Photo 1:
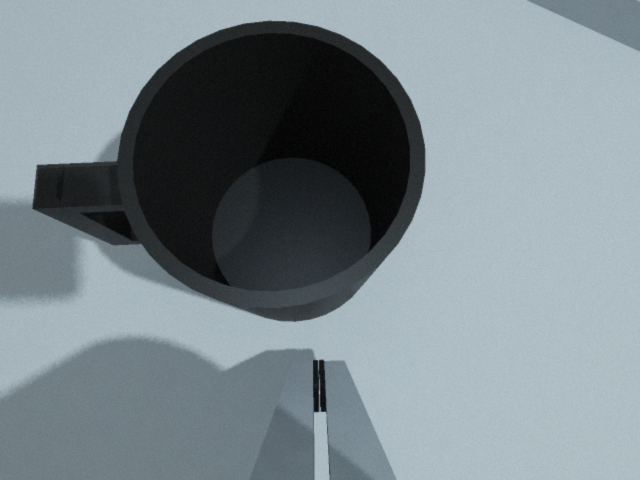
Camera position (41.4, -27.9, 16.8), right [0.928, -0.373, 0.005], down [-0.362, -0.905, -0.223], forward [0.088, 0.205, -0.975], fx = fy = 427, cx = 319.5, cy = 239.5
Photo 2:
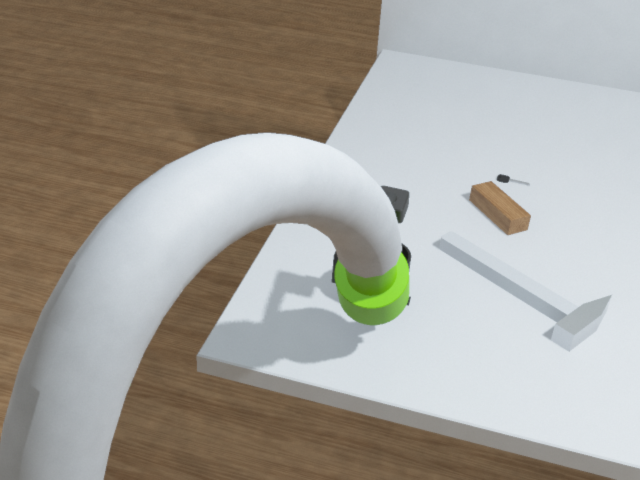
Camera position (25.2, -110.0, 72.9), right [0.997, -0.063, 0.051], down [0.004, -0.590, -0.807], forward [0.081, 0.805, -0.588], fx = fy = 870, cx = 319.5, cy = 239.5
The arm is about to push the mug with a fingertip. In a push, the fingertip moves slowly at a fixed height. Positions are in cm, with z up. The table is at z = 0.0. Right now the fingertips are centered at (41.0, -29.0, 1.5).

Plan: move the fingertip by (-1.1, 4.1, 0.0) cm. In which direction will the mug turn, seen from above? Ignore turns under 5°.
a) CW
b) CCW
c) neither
a
